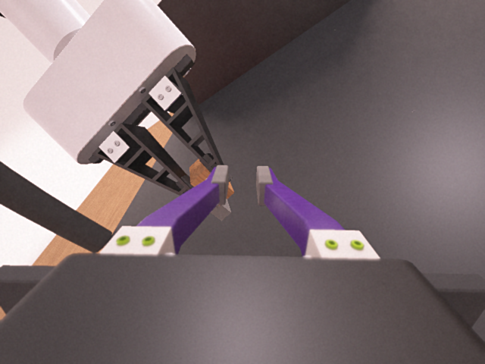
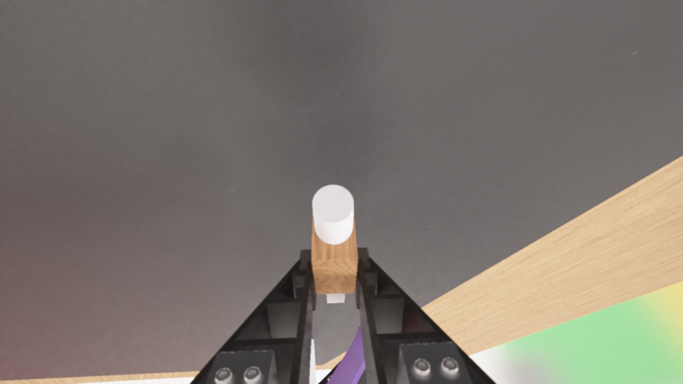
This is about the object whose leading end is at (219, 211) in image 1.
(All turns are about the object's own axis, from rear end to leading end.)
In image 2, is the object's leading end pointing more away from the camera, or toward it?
away
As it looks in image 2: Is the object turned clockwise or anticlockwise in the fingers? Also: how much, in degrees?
0.0°
